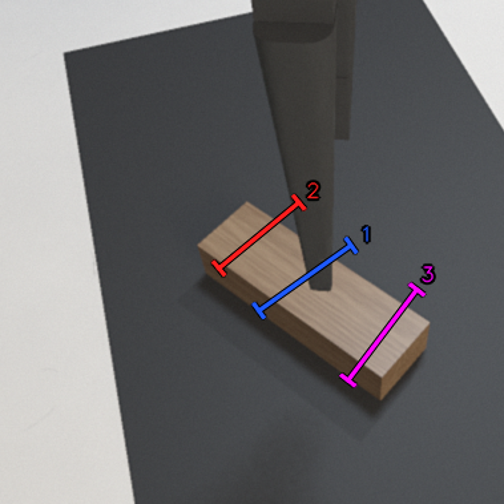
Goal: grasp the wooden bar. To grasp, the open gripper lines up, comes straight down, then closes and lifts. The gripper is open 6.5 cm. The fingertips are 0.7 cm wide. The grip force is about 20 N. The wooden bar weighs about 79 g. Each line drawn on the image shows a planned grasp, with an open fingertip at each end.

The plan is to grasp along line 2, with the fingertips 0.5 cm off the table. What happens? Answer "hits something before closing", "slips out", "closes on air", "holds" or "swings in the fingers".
hits something before closing
